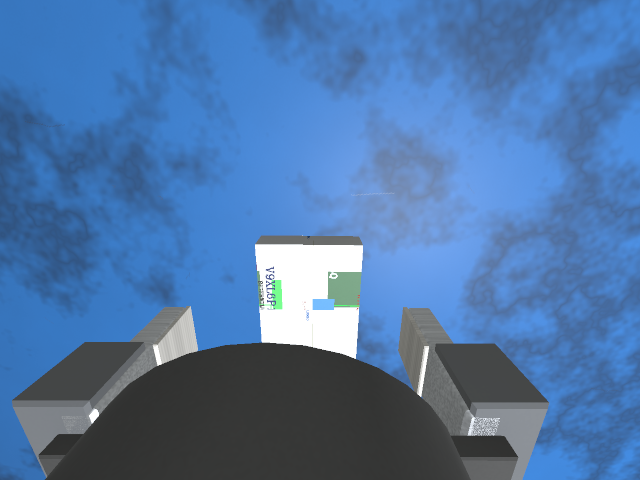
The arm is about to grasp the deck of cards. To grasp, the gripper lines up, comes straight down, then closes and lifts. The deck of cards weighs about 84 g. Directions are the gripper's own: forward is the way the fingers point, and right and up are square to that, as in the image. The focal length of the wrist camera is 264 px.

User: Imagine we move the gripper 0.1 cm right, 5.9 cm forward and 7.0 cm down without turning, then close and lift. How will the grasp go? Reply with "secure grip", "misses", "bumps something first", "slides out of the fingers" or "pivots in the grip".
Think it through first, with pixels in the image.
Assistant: Open fingertips: [245, 358] and [369, 359]
Their height above the table: 0.7 cm
Way in: clear.
The fingers overlap it by 1.1 cm from their tips.
Width at the pads: 6.3 cm
Once gripped, the pads press on it head-on.
Weight: about 84 g
Center of mass: [309, 303], 4.3 cm horizontally from the middle of where it's gripped
The pads can hold that.
Answer: secure grip
